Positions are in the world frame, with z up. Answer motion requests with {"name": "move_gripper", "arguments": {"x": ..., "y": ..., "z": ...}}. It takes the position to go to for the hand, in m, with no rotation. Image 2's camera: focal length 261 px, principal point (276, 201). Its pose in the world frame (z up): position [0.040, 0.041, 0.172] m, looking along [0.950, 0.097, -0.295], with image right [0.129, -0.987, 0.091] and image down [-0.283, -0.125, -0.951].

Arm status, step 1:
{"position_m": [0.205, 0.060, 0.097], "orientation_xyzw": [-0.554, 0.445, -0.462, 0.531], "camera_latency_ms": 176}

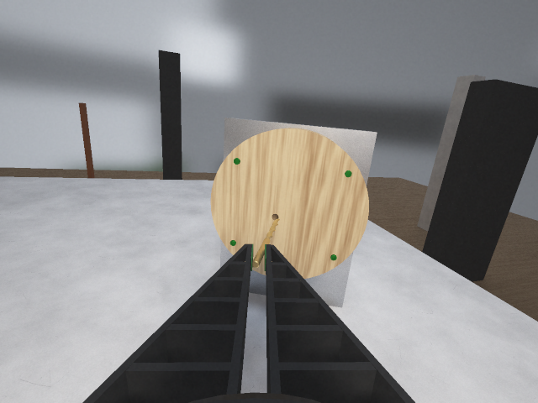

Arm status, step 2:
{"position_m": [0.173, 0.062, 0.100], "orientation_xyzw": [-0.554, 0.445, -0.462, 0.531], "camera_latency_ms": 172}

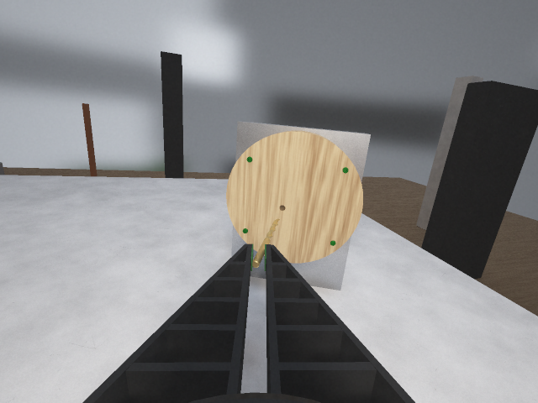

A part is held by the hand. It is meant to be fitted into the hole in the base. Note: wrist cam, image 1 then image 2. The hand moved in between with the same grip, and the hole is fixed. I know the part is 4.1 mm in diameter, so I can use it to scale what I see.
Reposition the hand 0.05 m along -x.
{"name": "move_gripper", "arguments": {"x": 0.123, "y": 0.062, "z": 0.100}}

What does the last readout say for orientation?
[-0.554, 0.445, -0.462, 0.531]

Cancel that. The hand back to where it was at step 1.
{"name": "move_gripper", "arguments": {"x": 0.205, "y": 0.060, "z": 0.097}}
